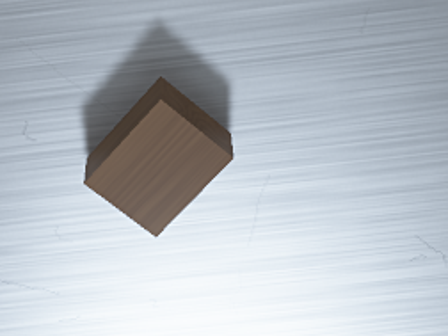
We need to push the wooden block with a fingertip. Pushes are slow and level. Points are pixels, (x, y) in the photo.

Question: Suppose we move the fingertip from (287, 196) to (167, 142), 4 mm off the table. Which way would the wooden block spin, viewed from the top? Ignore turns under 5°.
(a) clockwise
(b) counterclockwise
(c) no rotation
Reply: b
